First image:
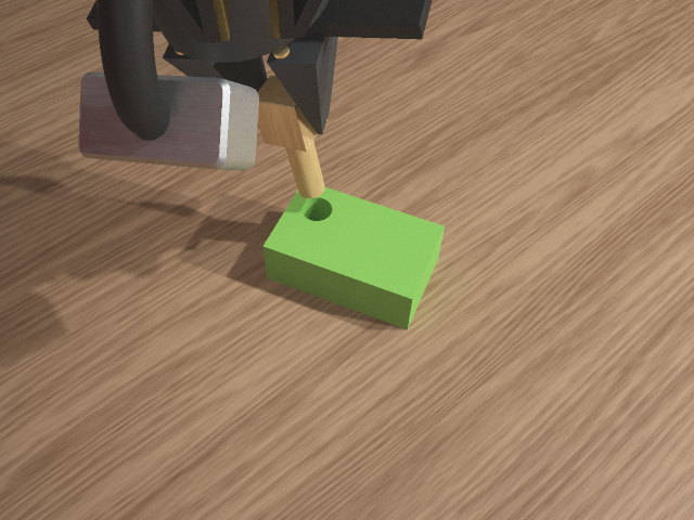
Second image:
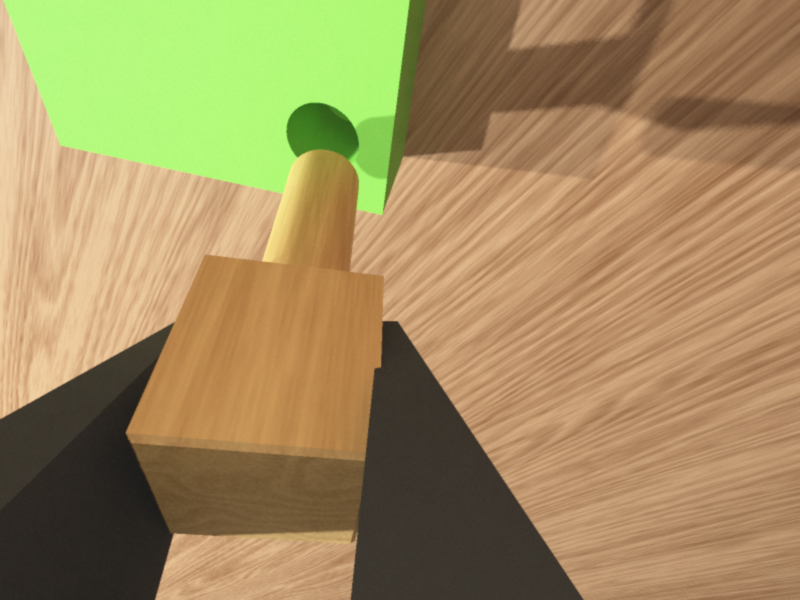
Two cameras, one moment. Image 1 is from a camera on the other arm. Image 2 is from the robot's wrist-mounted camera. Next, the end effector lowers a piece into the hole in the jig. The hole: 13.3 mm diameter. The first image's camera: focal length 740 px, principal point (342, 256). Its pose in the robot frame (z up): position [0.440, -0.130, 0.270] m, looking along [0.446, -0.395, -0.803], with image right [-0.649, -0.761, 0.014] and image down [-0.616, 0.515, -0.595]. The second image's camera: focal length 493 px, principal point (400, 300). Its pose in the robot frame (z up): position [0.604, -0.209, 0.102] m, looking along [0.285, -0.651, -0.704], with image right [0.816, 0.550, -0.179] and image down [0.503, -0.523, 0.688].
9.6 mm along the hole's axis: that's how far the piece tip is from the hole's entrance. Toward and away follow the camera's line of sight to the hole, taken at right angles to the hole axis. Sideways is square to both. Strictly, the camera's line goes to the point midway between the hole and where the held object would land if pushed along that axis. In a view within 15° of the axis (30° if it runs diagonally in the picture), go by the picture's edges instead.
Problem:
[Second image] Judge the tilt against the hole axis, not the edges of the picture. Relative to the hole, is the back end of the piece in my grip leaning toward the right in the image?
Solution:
Yes
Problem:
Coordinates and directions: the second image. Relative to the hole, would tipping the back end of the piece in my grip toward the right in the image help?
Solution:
No
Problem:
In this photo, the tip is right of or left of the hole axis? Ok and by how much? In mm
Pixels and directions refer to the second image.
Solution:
3.9 mm right
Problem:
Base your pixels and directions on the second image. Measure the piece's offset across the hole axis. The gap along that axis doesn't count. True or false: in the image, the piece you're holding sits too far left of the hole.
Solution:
False
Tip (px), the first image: (311, 188)
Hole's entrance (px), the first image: (316, 209)
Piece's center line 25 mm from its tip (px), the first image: (299, 145)
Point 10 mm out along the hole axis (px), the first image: (316, 194)
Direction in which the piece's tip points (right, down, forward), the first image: [0.16, 0.63, 0.76]
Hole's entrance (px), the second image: (322, 139)
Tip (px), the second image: (324, 181)
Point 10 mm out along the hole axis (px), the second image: (304, 167)
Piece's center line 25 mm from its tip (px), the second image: (303, 282)
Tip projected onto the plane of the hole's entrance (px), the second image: (339, 154)
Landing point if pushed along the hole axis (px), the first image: (312, 203)
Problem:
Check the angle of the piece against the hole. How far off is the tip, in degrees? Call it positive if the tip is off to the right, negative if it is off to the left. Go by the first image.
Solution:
+10°
